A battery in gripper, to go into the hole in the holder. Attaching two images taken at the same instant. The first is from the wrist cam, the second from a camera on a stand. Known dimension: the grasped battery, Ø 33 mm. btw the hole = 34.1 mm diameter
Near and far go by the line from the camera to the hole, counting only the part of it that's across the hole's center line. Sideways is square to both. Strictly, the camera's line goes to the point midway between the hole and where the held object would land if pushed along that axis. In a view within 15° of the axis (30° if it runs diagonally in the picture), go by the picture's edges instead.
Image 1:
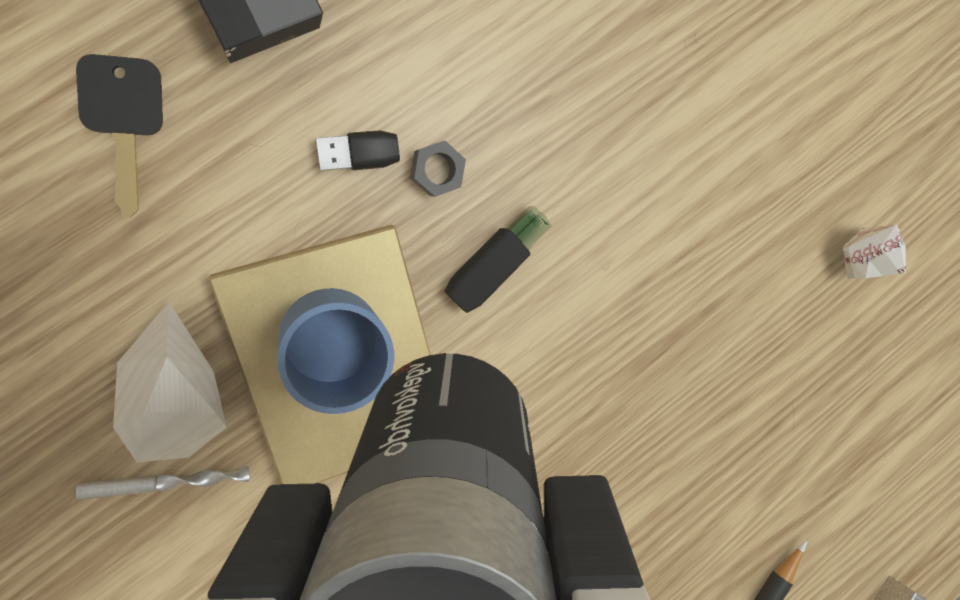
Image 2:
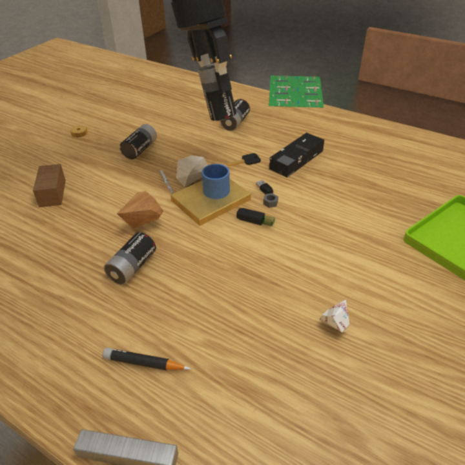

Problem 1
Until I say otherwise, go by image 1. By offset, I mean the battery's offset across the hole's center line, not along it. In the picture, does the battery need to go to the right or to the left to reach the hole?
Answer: It needs to go to the left.
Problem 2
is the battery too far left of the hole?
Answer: no
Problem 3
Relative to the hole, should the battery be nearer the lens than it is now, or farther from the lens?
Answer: Farther
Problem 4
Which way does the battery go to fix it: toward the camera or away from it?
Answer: Away from the camera, 0.7 mm.
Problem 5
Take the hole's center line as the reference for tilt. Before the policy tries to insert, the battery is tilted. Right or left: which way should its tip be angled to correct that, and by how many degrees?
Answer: Left, 18 degrees
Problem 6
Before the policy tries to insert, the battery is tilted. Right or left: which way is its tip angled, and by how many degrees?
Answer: Right, 18 degrees
